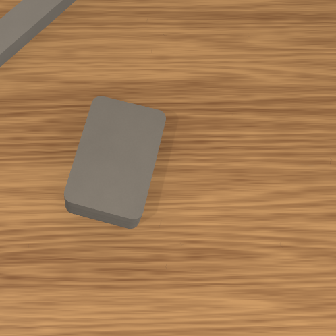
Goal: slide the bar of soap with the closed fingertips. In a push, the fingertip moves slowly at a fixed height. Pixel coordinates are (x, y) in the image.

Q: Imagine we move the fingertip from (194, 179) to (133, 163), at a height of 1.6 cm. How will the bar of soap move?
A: It slides along with almost no turn.
